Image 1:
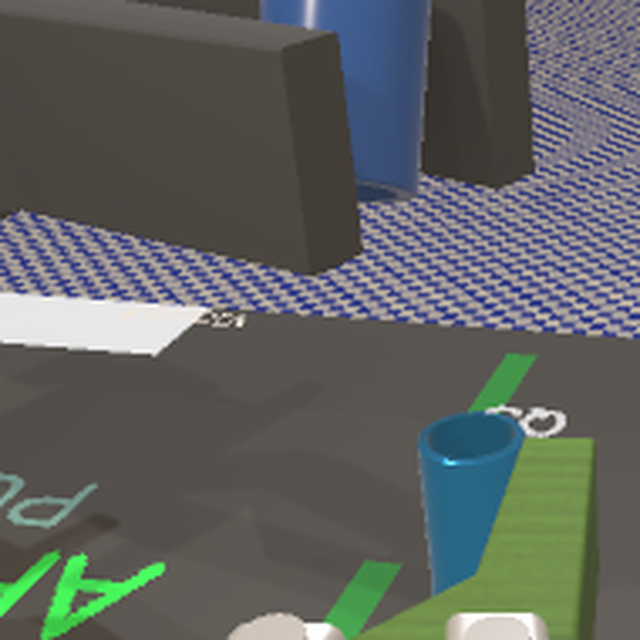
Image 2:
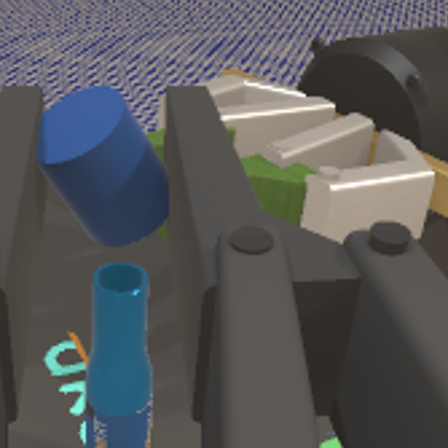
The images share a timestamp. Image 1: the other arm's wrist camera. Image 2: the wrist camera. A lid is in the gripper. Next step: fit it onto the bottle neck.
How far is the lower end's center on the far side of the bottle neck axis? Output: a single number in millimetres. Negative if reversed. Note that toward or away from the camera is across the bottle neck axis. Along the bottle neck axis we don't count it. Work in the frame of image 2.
-13.4

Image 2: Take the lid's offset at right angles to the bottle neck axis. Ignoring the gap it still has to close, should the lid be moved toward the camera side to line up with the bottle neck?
No

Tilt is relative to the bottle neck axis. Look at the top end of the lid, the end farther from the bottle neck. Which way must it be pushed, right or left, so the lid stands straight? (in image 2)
Right

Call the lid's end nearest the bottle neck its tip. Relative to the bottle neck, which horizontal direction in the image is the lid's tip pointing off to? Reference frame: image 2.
Right

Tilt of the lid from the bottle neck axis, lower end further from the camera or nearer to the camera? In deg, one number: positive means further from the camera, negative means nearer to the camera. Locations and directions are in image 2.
+13

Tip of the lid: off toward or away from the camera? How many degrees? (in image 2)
Away, 13°

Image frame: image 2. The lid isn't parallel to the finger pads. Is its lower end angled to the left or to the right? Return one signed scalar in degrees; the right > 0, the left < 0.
+27
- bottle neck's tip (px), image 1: (471, 435)
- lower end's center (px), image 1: (334, 190)
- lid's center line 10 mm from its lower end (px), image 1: (341, 88)
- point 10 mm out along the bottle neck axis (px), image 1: (463, 345)
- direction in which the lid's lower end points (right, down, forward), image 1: [-0.06, 1.00, -0.05]
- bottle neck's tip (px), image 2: (120, 277)
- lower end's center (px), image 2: (131, 208)
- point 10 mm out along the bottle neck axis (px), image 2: (121, 234)
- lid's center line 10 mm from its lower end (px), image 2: (103, 165)
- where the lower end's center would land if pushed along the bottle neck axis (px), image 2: (129, 322)
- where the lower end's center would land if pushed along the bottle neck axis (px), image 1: (361, 409)

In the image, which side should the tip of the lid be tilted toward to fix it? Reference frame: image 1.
Right
